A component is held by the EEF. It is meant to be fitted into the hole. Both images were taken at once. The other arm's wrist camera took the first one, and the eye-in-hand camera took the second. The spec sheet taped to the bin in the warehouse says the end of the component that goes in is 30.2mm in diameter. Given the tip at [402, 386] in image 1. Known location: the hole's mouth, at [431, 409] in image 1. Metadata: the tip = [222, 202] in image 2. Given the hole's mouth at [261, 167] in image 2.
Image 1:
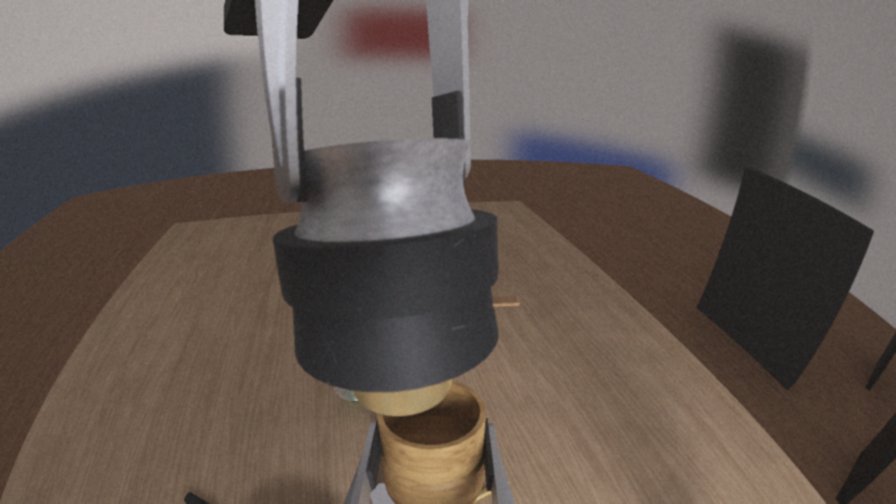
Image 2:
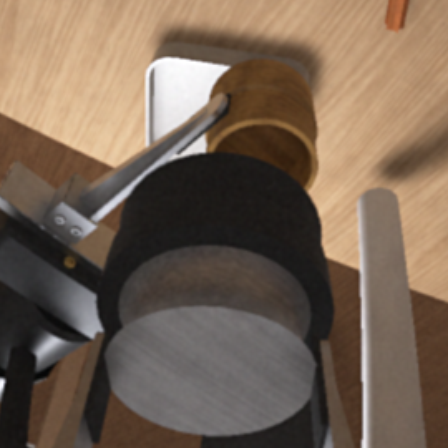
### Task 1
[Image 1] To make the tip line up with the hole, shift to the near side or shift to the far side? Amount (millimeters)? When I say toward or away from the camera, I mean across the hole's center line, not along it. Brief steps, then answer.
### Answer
Image 1: tip at [402, 386], hole at [431, 409]
Image 2: tip at [222, 202], hole at [261, 167]
Let g be the gap along the axis, d the offset away from image 1's camera, and s the offset to the right in image 1
s ≈ -8.9 mm
In image 1 it looks 7.3 mm out along the axis: 0.74 g + 0.67 d + 0.03 s = 7.3
In image 2 it looks 10.7 mm out along the axis: 0.59 g - 0.63 d + 0.51 s = 10.7
Solving: g = 17.4 mm, d = -7.9 mm
So: 7.9 mm to the far side
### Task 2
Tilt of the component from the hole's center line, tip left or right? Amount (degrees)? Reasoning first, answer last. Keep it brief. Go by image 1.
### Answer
Tip at [402, 386]
50 mm back along its center line: [384, 223]
If it were straight, that would be at [392, 225]
The difference has a component of 8.6 px left
At about 3.9 px/mm, that's 8.6 / 3.9 = 2.2 mm
Its tail end leans asin(2.2 / 50) = 3° that way, so its tip points right
So: 3° right
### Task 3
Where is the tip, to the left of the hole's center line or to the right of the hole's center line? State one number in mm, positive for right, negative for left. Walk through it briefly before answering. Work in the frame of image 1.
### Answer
Tip at [402, 386], hole at [431, 409]
Gap along the axis ≈ 17.5 mm
Pushed straight in, it lands at [406, 426]
Its miss has a component of 26.2 px left
Scale that way ≈ 2.93 px/mm
Offset = 26.2 / 2.93 = 8.9 mm
So: -8.9
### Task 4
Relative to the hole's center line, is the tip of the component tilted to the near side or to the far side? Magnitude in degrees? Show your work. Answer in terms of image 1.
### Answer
Tip at [402, 386]
50 mm back along its center line: [384, 223]
If it were straight, that would be at [392, 225]
The difference has a component of 3.0 px to the far side
At about 0.9 px/mm, that's 3.0 / 0.9 = 3.3 mm
Its tail end leans asin(3.3 / 50) = 4° that way, so its tip points to the near side
So: 4° to the near side
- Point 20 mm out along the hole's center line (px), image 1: [429, 364]
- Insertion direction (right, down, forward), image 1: [0.00, 0.95, 0.30]
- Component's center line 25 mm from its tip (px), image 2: [219, 253]
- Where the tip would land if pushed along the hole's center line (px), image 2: [225, 169]
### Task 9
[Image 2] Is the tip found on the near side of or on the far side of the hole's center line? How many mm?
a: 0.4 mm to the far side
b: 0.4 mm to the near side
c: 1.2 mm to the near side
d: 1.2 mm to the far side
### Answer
d
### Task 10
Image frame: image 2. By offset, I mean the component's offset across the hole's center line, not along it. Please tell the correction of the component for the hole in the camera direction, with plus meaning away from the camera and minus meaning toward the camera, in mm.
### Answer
-1.2 mm
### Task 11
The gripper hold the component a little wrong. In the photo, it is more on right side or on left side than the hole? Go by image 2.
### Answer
Left side
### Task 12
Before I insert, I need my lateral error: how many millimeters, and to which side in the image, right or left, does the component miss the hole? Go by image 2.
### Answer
11.9 mm, left
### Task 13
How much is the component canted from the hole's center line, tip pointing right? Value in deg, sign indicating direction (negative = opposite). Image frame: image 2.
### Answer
0
